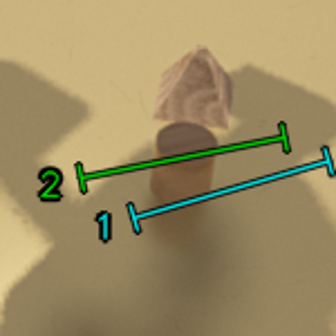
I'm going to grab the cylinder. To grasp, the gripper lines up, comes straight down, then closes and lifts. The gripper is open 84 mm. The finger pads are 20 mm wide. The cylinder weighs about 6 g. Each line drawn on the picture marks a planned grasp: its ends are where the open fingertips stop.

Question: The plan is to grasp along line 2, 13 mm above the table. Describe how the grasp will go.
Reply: It's held firmly, and lifts cleanly.
